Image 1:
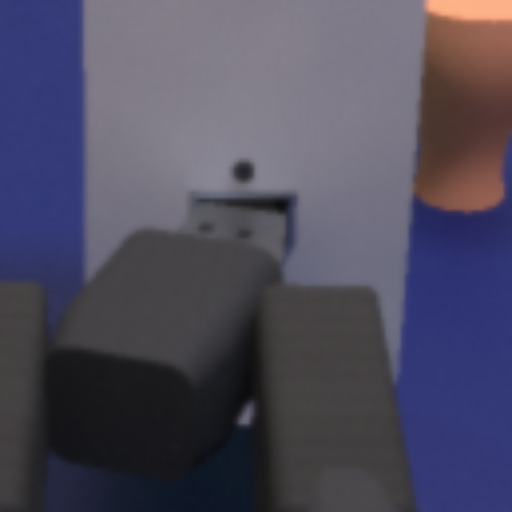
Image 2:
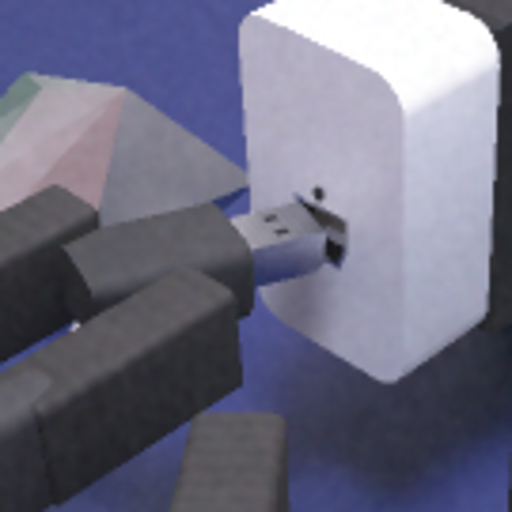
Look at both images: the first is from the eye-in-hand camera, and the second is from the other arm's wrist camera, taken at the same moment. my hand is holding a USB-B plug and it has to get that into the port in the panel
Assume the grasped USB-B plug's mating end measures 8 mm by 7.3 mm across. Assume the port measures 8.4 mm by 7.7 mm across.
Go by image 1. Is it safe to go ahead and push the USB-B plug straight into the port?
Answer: Not yet. Swing the USB-B plug's back end 18.1° right and 5.9° away from the camera, pivoting on its tip. Then guide it straight in.
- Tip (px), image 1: (242, 243)
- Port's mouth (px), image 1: (241, 235)
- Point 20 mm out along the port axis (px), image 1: (249, 350)
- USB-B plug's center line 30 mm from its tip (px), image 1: (132, 393)
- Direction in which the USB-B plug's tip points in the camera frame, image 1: [0.31, -0.39, 0.87]
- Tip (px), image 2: (313, 238)
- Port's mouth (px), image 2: (321, 233)
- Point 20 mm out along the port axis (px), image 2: (213, 299)
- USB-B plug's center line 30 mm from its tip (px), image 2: (104, 290)
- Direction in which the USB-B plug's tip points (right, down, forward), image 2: [0.87, -0.27, 0.42]
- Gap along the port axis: 1.6 mm
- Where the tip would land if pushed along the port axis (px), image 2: (321, 233)
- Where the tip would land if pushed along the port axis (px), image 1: (241, 235)
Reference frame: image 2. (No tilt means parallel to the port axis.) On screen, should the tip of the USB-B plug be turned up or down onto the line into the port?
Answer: up
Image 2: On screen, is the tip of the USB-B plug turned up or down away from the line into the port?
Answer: down
